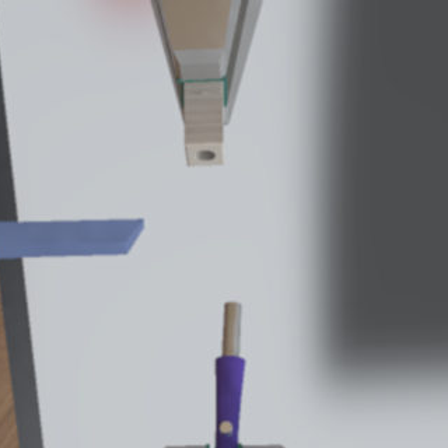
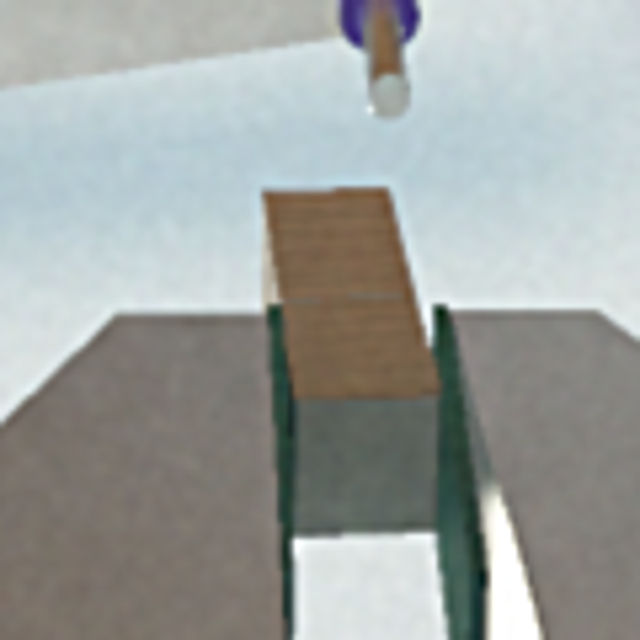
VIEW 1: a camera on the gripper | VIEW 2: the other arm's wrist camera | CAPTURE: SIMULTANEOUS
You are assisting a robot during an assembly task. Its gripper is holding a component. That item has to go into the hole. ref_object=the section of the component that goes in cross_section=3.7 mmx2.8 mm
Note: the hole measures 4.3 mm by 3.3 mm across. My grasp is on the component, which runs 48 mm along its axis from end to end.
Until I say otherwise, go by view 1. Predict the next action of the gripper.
Swing the component's back end 4° right and 3° toward the camera, pivoting on its leading end. Shift the component 5 mm left and 7 mm toward the camera. Then guide it straight in.
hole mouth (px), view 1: (205, 156)
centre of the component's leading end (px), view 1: (232, 304)
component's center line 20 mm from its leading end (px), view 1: (228, 395)
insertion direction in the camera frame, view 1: [-0.03, -0.94, 0.34]
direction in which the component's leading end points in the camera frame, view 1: [0.04, -0.96, 0.29]
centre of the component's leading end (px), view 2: (390, 97)
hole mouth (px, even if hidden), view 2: (323, 249)
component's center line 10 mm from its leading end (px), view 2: (381, 32)
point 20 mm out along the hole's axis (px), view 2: (295, 106)
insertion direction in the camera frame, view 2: [0.12, 0.44, -0.89]
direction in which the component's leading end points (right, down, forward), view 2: [0.06, 0.50, -0.86]
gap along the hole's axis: 32 mm
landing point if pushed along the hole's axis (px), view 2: (451, 321)
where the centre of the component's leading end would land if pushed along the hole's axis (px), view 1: (229, 177)
